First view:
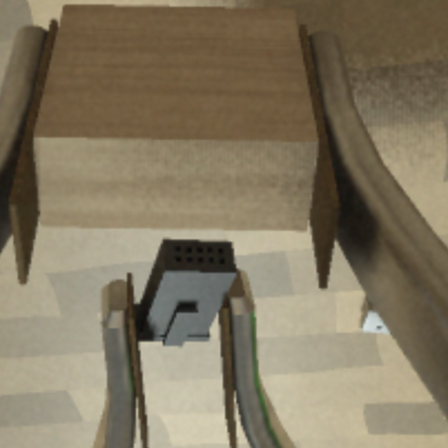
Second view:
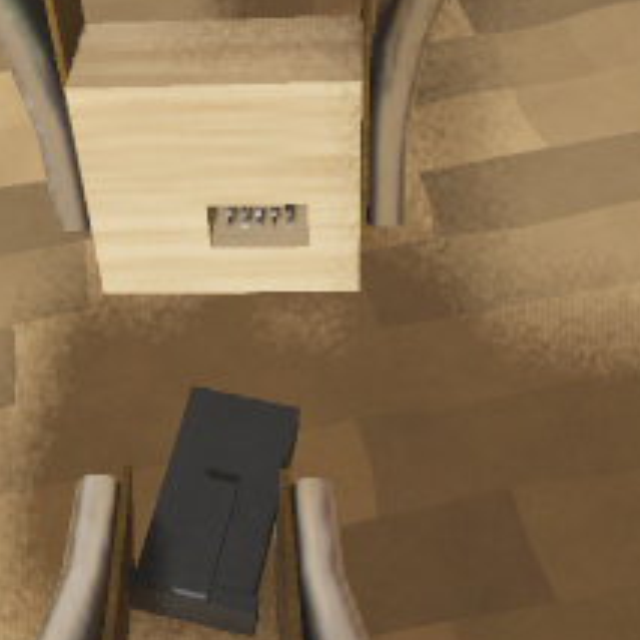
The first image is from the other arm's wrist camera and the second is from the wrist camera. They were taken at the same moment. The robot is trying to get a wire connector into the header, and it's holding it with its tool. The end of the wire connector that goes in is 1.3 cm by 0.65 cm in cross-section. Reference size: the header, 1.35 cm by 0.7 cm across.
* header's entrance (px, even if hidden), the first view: (205, 131)
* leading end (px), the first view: (200, 255)
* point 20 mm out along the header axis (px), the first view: (202, 223)
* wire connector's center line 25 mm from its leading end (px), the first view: (172, 321)
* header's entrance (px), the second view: (258, 226)
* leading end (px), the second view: (246, 409)
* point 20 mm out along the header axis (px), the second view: (249, 326)
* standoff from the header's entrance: 31.1 mm
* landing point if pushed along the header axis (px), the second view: (259, 246)
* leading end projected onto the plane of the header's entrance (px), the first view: (205, 118)
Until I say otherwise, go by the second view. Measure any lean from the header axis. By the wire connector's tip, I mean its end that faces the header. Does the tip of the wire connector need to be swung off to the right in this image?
No.
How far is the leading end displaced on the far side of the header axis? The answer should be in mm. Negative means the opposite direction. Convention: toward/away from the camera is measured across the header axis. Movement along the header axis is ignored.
3.3
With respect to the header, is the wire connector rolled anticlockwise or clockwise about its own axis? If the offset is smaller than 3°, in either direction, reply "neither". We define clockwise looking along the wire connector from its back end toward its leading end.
clockwise
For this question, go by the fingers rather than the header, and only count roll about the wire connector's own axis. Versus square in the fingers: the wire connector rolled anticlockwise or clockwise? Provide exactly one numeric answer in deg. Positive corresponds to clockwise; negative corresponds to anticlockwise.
-1
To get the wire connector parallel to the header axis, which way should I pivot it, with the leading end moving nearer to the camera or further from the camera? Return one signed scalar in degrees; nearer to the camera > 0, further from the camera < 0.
-13
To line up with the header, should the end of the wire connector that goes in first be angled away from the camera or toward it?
away
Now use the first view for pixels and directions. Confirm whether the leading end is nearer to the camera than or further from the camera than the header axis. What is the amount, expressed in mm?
further, 3.3 mm
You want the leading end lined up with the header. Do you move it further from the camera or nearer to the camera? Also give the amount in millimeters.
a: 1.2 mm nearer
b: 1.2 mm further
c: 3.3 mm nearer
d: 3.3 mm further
c
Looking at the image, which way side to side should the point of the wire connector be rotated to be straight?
Left
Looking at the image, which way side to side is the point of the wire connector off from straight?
Right
